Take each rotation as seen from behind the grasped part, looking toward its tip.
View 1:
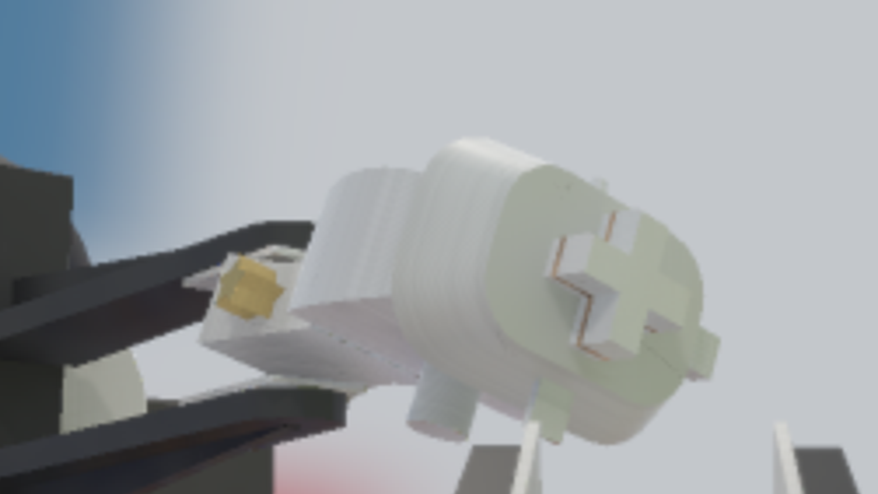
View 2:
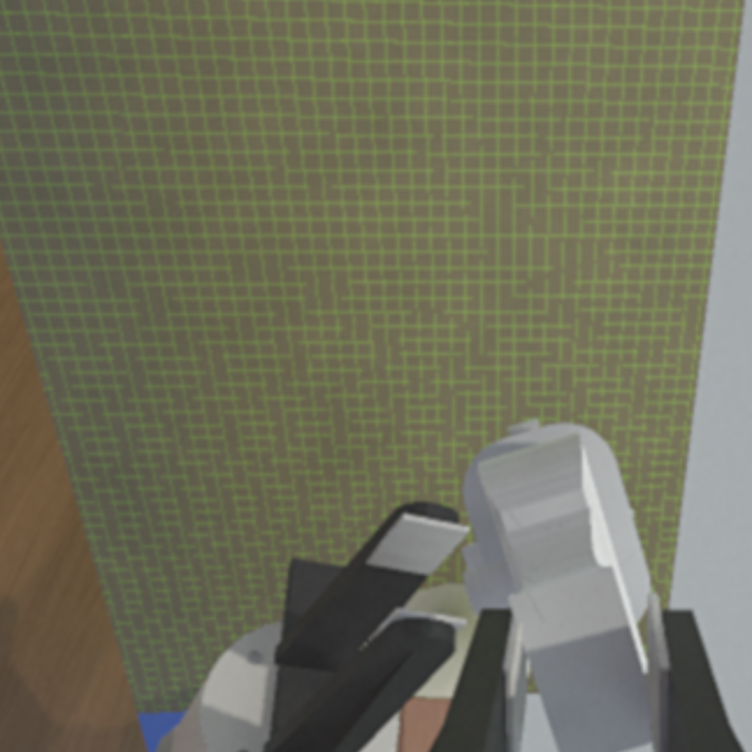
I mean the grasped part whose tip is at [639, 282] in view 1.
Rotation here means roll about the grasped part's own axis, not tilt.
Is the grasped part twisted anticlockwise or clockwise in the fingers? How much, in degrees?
16 degrees anticlockwise
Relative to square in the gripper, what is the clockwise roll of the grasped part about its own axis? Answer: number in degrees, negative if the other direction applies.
-16
